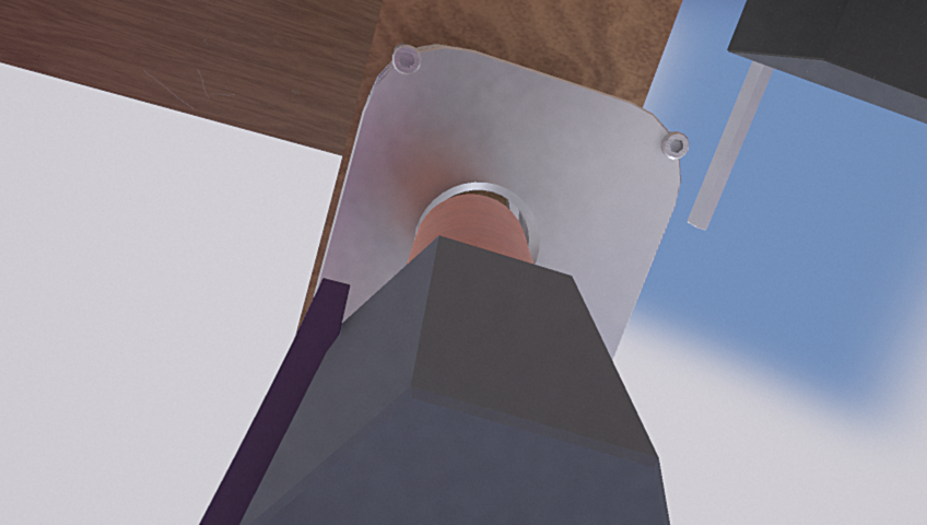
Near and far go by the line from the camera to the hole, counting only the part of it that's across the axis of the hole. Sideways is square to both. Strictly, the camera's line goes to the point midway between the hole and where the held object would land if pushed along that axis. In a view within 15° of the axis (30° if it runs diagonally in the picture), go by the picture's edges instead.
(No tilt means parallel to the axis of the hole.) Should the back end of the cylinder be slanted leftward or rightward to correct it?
It should be slanted rightward.
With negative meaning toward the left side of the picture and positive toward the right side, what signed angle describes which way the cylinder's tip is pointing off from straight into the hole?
+5.0°
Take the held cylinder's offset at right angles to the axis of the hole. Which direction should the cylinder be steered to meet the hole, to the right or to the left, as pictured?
It should be steered to the right.
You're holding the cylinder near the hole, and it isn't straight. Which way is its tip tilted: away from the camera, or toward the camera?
away
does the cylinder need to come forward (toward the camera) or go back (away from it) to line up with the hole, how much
back, 1.8 mm
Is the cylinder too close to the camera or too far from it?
Too close
